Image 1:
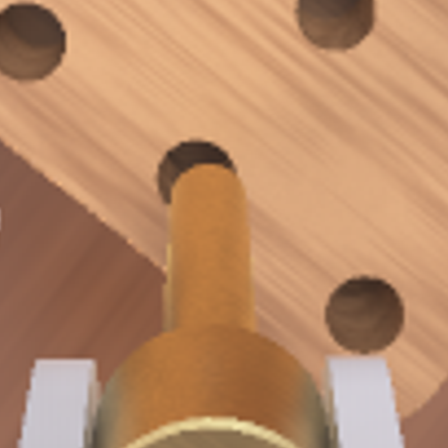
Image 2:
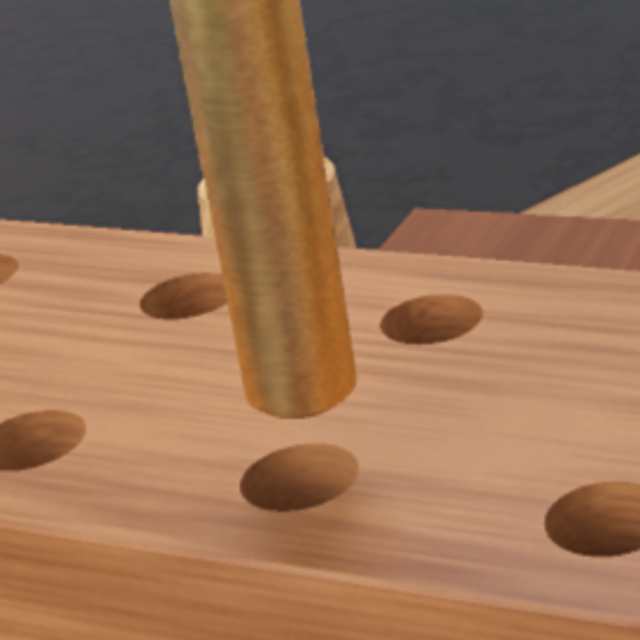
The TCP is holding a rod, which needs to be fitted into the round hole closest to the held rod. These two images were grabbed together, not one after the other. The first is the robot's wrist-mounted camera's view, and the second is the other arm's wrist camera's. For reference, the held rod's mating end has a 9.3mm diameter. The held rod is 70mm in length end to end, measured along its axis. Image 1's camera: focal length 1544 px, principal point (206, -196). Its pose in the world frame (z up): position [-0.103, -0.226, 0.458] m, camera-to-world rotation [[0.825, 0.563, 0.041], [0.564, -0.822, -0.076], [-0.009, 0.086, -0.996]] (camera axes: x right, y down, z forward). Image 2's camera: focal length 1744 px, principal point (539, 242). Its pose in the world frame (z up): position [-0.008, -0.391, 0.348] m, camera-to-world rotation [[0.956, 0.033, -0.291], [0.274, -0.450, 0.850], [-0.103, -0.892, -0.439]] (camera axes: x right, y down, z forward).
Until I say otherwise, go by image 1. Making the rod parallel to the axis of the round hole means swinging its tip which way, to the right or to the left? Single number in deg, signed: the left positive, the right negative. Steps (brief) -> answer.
Tip at (208, 199)
50 mm back along its center line: (210, 412)
If it were straight, that would be at (204, 390)
The difference has a component of 7.0 px to the right
At about 11.22 px/mm, that's 7.0 / 11.22 = 0.6 mm
Its rear end leans asin(0.6 / 50) = 1° that way, so its tip points to the left
Answer: -1
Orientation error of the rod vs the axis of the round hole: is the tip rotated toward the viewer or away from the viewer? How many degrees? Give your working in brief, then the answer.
If it were straight, the rod would be seen about 19° from end-on
It's seen about 21° from end-on
Its rear end leans 21 - 19 = 2° away from the viewer, so its tip points toward the viewer
Answer: Toward, 2°
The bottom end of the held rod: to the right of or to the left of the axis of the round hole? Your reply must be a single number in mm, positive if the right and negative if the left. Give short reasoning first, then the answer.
Tip at (208, 199), round hole at (196, 179)
Gap along the axis ≈ 7.7 mm
Pushed straight in, it lands at (209, 178)
Its miss has a component of 12.5 px to the right
Scale that way ≈ 7.91 px/mm
Offset = 12.5 / 7.91 = 1.6 mm
Answer: 1.6
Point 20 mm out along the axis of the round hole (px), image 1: (193, 237)
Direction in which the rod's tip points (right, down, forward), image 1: [0.00, -0.13, 0.99]
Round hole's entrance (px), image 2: (299, 476)
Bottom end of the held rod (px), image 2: (302, 392)
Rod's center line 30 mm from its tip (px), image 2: (244, 56)
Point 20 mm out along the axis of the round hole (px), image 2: (258, 266)
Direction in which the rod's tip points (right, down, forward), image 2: [0.08, 0.88, 0.47]
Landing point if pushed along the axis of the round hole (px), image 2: (317, 470)
